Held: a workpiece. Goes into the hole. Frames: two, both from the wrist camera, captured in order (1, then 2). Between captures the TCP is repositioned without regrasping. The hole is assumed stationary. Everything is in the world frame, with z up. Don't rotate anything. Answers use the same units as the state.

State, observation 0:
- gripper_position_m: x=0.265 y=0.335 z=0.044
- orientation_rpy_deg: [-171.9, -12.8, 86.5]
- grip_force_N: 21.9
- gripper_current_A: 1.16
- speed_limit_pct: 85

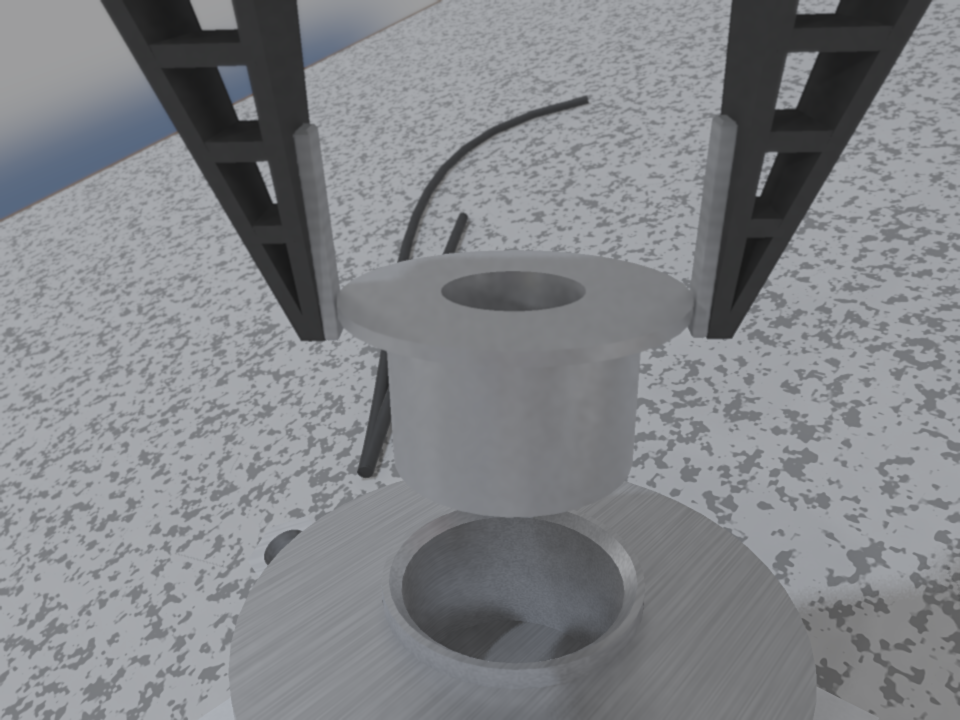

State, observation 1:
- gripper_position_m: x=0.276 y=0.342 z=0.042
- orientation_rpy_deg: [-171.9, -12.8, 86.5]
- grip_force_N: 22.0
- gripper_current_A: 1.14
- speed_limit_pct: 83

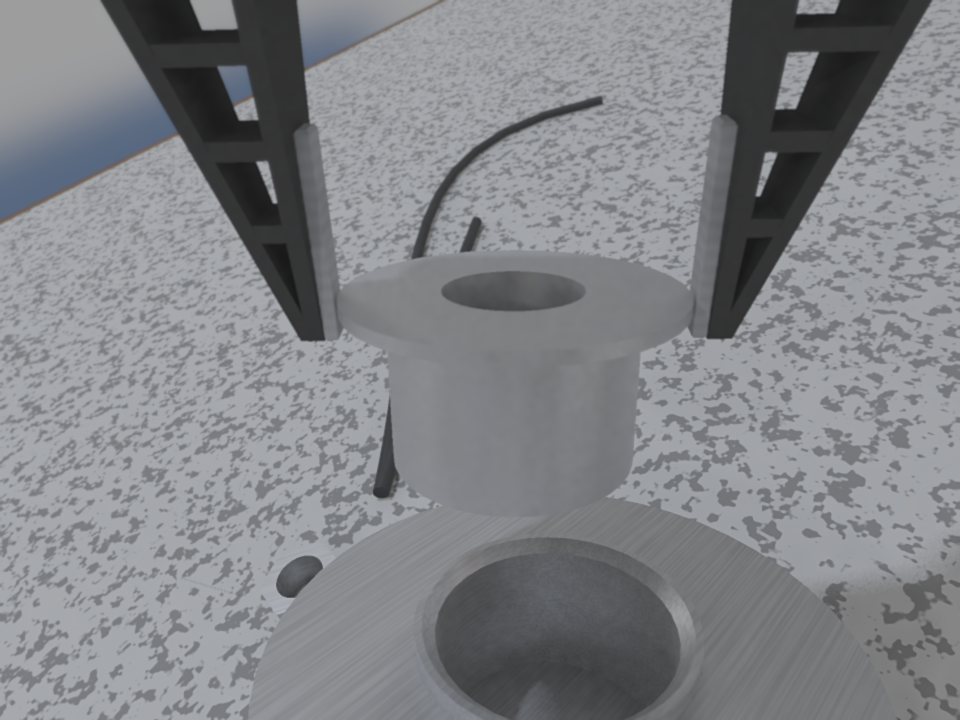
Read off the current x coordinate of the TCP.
0.276 m
